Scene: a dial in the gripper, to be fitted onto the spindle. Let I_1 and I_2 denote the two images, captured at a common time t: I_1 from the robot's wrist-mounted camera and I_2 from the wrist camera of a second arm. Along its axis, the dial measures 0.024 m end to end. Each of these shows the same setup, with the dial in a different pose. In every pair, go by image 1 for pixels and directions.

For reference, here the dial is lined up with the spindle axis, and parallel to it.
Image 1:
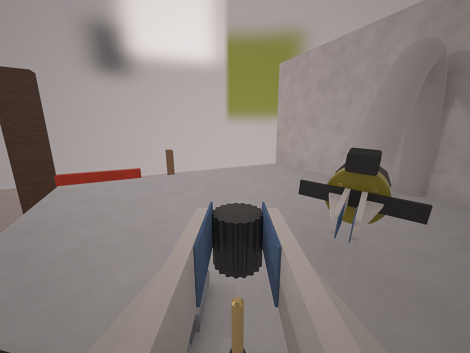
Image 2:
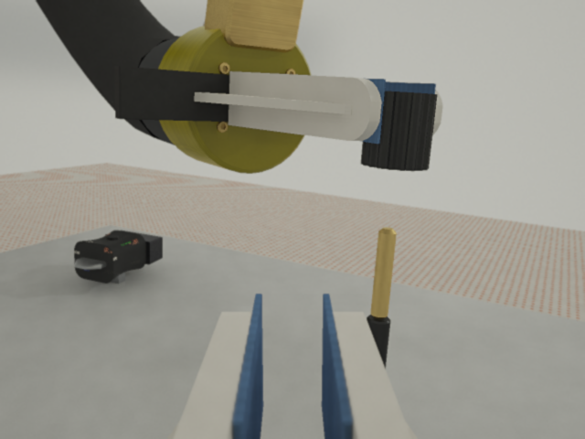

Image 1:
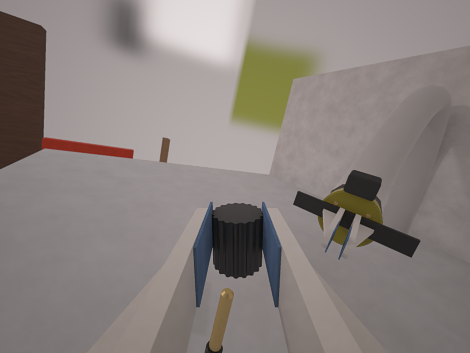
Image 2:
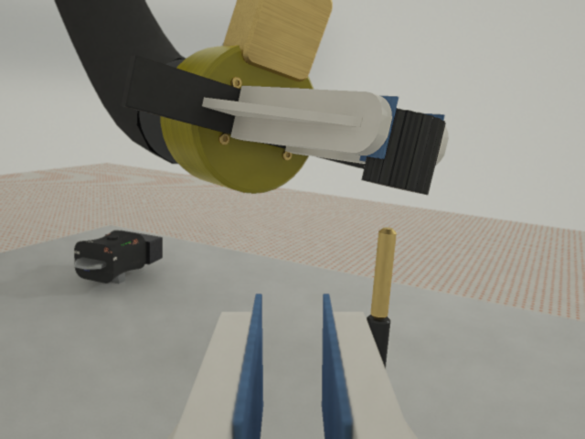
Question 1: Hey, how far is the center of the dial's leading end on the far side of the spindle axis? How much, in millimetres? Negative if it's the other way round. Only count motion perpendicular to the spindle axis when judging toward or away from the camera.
2
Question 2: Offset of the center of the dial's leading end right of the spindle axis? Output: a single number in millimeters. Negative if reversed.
1
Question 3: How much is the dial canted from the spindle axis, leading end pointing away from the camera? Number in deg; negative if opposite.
3
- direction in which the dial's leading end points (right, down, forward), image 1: [0.00, 0.98, 0.22]

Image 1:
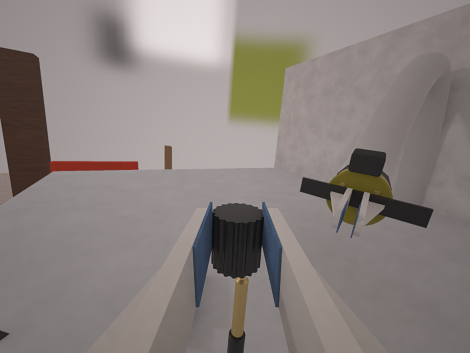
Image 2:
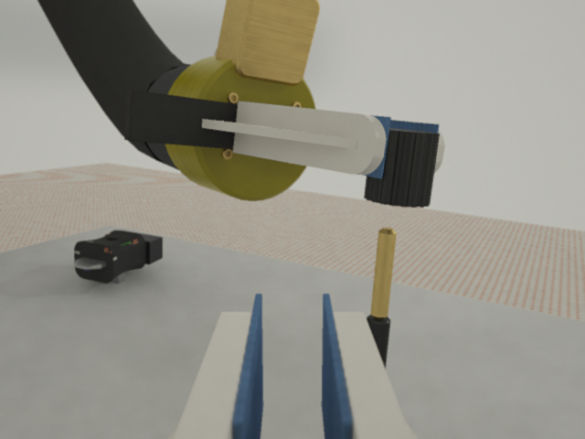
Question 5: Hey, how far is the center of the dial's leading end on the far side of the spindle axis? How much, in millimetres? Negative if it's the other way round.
-1
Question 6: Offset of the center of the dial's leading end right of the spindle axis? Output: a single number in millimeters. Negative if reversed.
-4
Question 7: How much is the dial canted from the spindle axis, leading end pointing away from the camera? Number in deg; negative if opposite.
0
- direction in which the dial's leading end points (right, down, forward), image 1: [-0.05, 0.98, 0.20]
